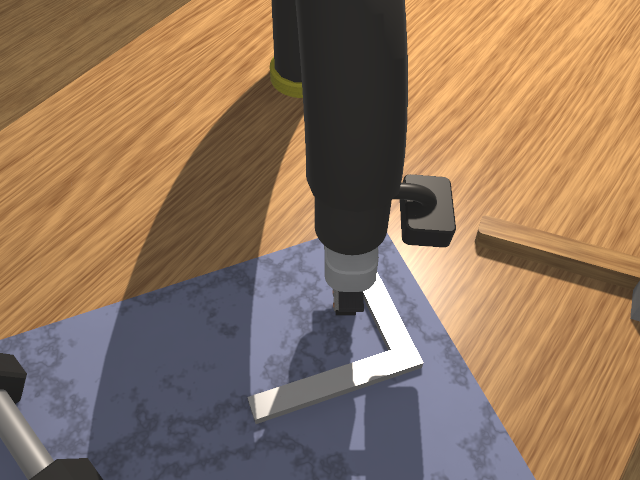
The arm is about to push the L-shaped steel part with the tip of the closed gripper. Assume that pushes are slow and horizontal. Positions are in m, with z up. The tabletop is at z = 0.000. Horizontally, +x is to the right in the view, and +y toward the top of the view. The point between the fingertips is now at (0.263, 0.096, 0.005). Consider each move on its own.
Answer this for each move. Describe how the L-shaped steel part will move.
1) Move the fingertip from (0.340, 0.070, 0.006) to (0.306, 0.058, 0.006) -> It slides along with almost no turn.
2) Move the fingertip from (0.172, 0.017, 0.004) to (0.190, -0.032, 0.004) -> It slides, and turns counterclockwise by about 20° (seen from above).
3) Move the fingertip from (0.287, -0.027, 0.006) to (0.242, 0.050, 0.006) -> It slides, and turns clockwise by about 30° (seen from above).
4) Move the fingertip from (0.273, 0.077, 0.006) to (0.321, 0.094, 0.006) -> It slides, and turns clockwise by about 15° (seen from above).
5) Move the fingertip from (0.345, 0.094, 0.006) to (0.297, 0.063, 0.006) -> It slides along with almost no turn.
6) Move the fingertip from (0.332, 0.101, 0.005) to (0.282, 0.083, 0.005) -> It slides, and turns counterclockwise by about 10° (seen from above).
